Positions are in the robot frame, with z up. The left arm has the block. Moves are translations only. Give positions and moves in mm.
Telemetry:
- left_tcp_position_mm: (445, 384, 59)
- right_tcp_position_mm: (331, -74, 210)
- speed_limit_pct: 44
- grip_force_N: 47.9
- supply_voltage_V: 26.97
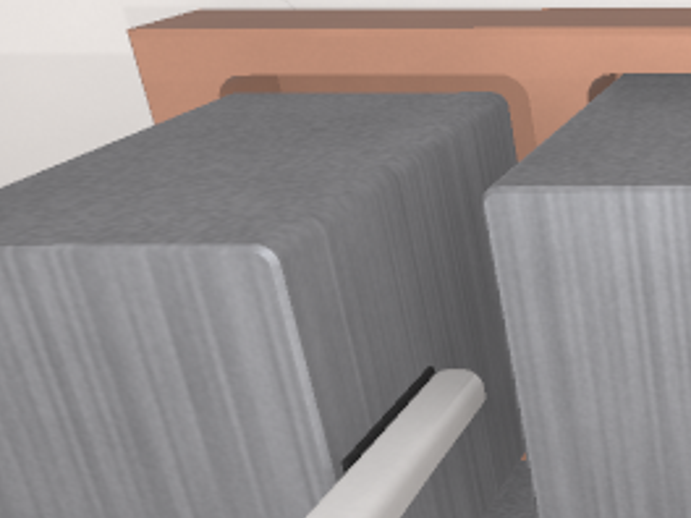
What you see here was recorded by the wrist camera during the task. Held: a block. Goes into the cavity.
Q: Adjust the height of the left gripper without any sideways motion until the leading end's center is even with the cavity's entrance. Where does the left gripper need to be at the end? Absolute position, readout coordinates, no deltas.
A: (445, 384, 59)
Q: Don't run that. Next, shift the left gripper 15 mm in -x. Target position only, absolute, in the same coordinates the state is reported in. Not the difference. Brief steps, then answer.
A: Now at (445, 384, 59)
Move by (-15, 0, 0)
x: 445 - 15 = 430
y: 384 + 0 = 384
z: 59 + 0 = 59
Final answer: (430, 384, 59)
